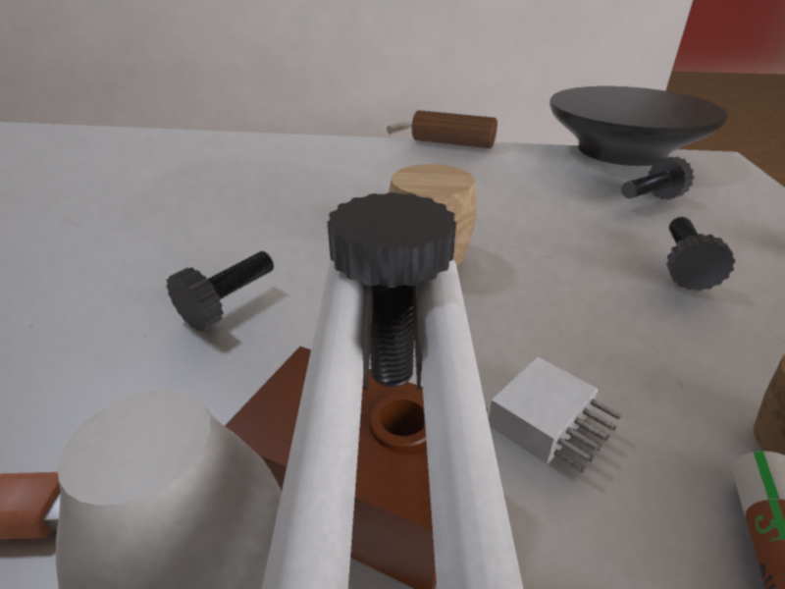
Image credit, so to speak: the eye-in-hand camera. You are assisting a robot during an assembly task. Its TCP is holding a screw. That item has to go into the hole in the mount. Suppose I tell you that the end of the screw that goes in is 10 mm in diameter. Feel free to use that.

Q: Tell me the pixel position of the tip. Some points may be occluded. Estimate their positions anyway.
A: (391, 372)
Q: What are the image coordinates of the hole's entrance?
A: (403, 417)
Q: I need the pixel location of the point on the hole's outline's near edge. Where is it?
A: (403, 436)
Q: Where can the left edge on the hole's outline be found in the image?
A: (379, 416)
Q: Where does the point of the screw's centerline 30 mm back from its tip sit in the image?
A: (391, 261)
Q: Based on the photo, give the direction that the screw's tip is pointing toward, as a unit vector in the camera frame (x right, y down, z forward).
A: [0.00, 0.82, 0.57]
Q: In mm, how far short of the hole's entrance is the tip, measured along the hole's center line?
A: 11.3 mm
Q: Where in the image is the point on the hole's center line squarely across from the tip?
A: (403, 383)
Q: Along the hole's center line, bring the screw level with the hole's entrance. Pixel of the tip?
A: (392, 406)
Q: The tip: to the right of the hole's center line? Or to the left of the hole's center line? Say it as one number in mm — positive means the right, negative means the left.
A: -2.7
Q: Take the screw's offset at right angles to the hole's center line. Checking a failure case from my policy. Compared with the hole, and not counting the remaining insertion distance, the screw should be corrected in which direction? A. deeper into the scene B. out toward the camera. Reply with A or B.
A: B
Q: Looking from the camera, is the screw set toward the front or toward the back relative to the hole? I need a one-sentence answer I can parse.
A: It is set toward the back.
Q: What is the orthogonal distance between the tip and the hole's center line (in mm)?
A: 4.4 mm
